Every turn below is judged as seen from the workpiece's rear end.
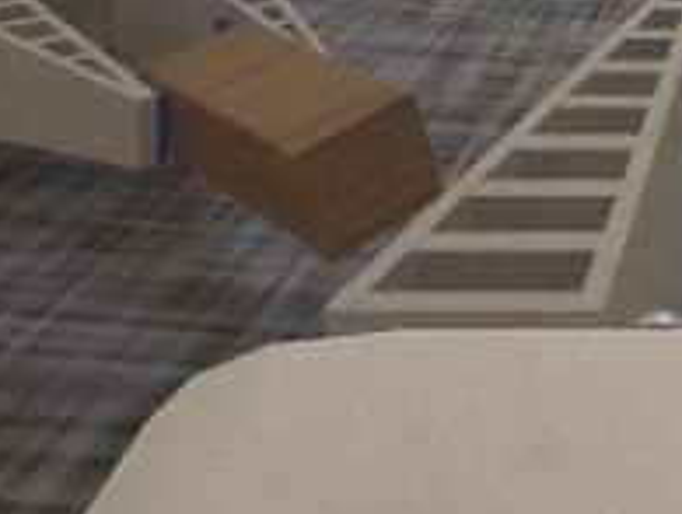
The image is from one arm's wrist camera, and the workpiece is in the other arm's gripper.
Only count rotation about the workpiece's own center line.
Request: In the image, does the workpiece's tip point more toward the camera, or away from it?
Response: Toward
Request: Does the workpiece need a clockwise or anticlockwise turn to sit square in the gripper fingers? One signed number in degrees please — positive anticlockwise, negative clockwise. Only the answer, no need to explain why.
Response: 17
